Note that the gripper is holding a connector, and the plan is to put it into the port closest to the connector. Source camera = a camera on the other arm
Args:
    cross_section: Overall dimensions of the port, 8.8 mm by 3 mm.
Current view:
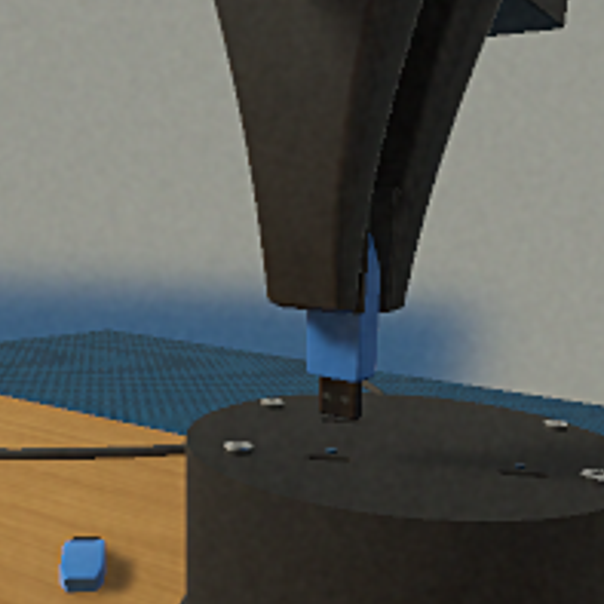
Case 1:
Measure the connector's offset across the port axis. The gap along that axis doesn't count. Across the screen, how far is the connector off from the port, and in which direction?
1.3 mm to the right
